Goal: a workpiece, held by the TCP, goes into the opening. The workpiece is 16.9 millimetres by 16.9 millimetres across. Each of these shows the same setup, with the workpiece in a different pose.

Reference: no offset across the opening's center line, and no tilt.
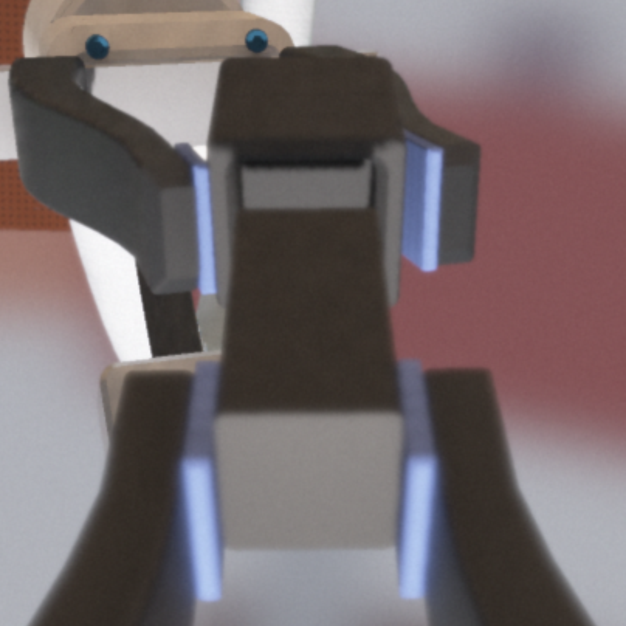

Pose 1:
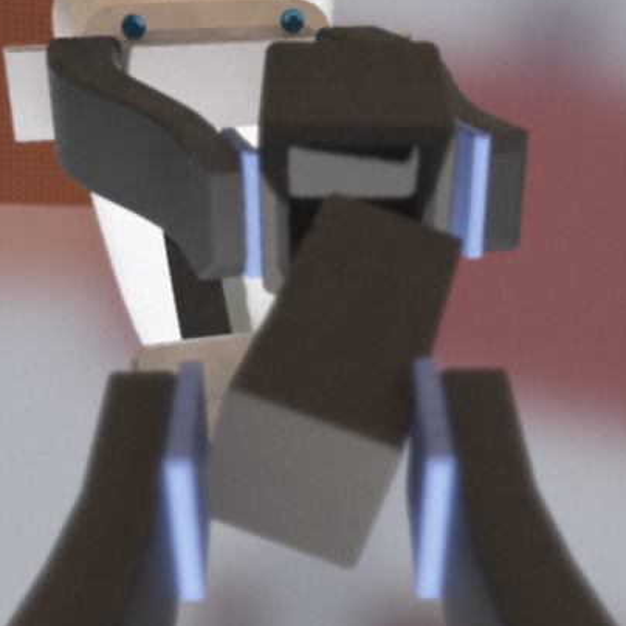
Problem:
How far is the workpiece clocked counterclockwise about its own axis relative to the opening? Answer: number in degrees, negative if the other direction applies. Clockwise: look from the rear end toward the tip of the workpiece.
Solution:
-15
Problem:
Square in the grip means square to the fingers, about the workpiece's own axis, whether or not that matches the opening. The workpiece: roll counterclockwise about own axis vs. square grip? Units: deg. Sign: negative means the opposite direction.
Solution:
-15
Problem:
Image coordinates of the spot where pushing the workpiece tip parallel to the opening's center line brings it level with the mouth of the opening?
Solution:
x=373, y=222
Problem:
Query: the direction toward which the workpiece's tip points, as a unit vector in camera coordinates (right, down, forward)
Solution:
[0.24, -0.62, 0.75]

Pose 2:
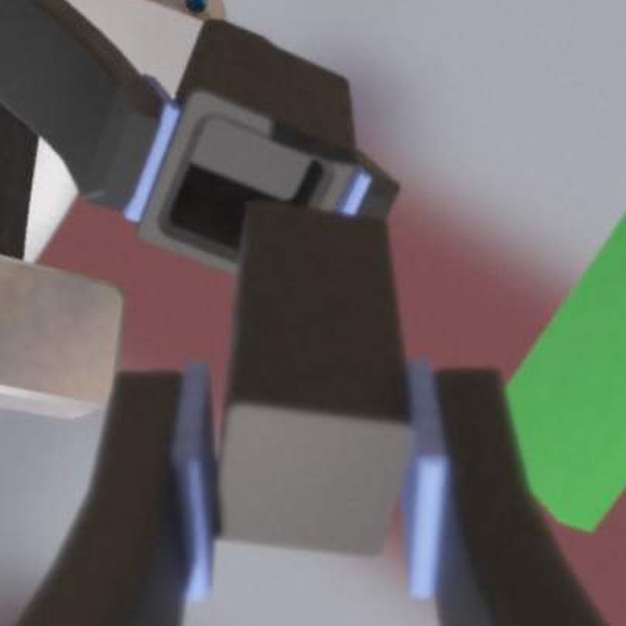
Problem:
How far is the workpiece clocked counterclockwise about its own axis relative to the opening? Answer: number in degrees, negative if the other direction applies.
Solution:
15
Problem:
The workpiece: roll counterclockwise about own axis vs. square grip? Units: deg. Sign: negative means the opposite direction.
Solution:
-10
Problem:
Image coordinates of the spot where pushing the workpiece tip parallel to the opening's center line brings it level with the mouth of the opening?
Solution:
x=305, y=179
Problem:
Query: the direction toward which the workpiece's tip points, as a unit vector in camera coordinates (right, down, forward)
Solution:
[-0.02, -0.63, 0.78]

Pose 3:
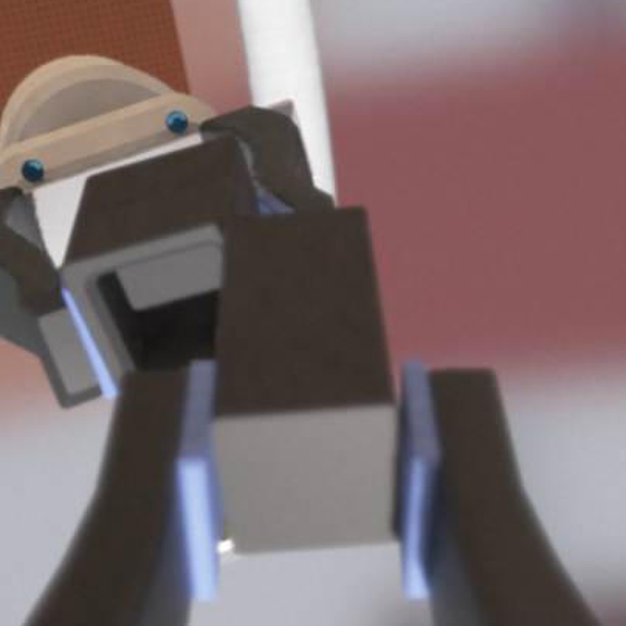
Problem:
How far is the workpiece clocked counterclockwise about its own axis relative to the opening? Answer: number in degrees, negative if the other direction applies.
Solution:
-11
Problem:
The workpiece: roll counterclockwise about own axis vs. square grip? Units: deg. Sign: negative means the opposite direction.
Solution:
4
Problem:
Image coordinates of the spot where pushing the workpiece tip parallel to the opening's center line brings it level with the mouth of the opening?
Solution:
x=297, y=227
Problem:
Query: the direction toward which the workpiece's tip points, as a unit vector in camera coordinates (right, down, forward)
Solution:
[-0.04, -0.62, 0.78]

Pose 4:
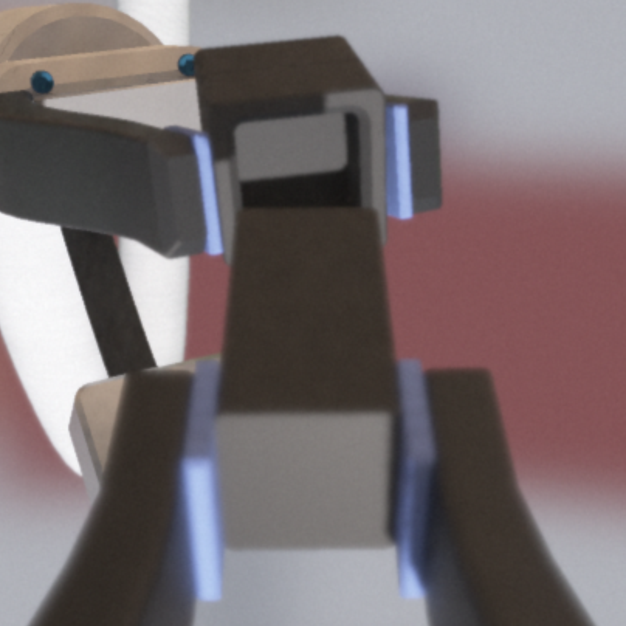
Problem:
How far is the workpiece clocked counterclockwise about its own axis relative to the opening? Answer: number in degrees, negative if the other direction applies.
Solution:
-2
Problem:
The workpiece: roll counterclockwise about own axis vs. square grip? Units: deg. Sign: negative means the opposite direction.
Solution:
0
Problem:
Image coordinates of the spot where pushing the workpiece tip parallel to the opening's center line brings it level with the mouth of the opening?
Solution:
x=276, y=185
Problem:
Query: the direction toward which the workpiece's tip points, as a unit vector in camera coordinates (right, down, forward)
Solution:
[-0.02, -0.63, 0.78]

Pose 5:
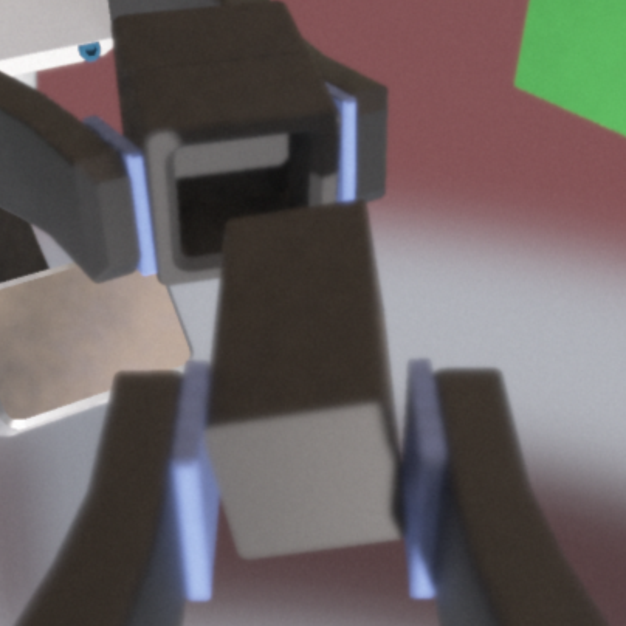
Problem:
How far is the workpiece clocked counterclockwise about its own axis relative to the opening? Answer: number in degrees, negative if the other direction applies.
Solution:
11
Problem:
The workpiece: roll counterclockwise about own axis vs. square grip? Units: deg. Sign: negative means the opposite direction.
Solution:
10
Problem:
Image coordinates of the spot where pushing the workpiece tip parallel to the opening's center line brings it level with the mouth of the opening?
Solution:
x=276, y=195
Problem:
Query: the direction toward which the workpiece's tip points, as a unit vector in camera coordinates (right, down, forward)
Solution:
[-0.02, -0.63, 0.78]

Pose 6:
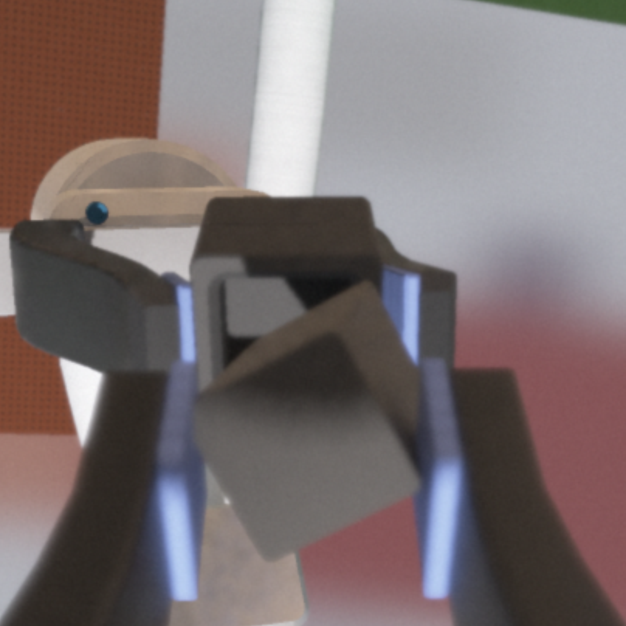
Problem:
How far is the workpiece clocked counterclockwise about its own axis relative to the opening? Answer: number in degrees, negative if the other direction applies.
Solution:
30
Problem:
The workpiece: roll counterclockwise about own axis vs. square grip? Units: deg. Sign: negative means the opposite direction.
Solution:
29
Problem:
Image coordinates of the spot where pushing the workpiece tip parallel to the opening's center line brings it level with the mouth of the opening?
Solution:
x=341, y=347
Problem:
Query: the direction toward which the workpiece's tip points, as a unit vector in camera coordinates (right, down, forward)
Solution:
[0.12, -0.25, 0.96]

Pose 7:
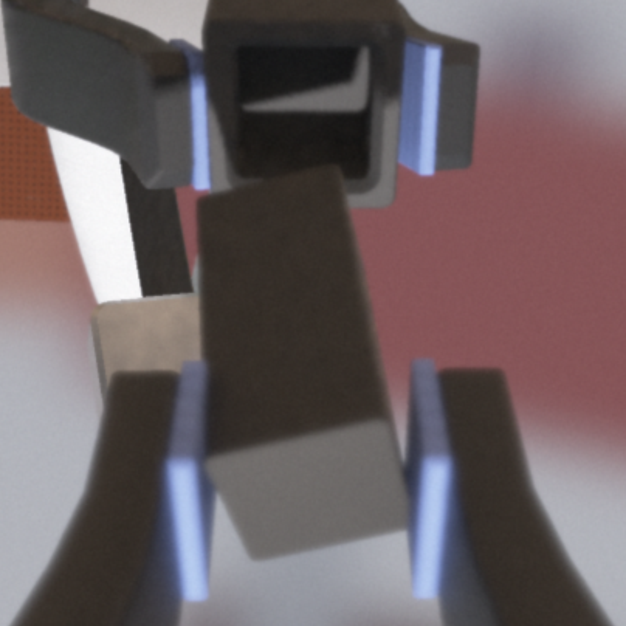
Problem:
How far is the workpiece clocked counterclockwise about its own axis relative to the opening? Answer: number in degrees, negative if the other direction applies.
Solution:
14
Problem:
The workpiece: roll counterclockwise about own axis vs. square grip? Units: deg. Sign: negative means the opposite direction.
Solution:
13
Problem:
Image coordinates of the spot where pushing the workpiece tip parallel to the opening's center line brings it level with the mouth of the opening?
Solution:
x=285, y=171
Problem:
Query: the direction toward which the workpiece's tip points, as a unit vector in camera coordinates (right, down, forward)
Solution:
[-0.10, -0.74, 0.66]
